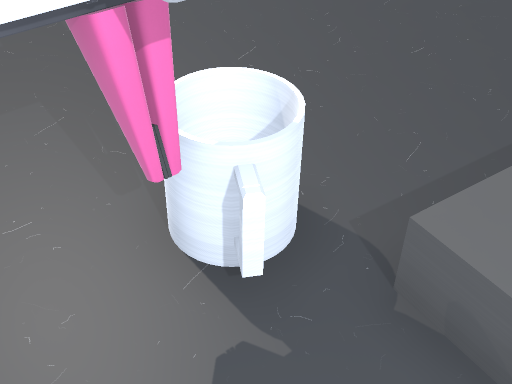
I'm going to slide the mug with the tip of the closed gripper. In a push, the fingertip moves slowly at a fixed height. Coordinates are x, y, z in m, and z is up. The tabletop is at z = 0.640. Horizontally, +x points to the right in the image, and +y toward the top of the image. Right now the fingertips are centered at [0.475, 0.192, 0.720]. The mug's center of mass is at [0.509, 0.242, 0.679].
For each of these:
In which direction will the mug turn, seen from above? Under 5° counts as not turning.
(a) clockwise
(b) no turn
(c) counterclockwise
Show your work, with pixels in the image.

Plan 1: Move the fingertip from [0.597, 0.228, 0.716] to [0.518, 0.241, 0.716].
Center of mass: [233, 180]
Path: [385, 146] to [248, 132]
The line of the push goes through the center of mass.
That leaves almost no lever to turn it.
Answer: b
